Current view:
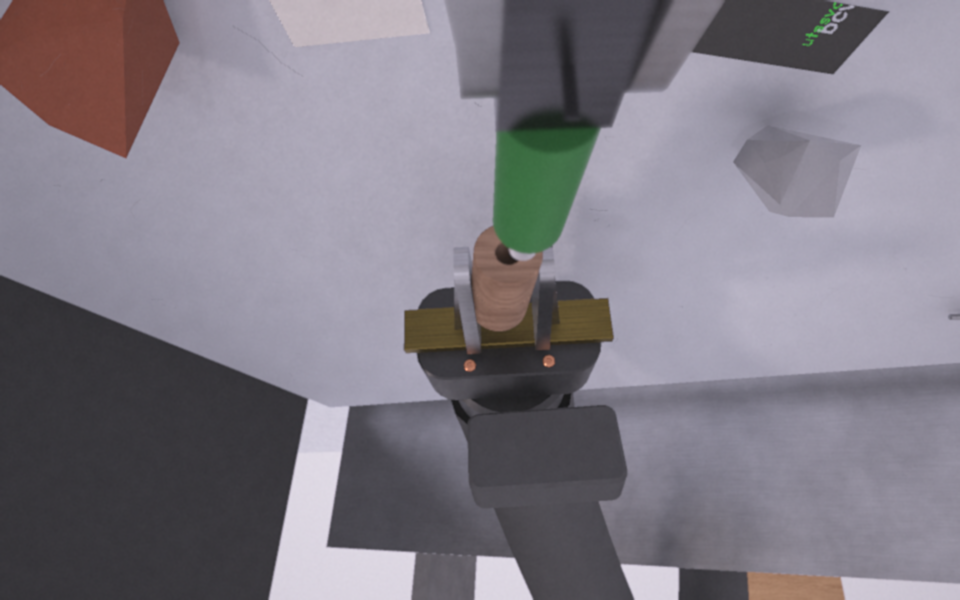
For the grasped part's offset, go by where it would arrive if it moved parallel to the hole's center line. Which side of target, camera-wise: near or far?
Near.
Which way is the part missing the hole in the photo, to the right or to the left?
It's missing it to the right.
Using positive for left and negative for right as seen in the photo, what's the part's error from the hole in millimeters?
-4 mm
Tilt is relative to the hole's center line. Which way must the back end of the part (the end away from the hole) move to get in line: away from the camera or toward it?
Away from the camera
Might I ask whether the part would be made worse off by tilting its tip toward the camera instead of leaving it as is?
No
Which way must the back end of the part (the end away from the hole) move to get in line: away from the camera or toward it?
Away from the camera
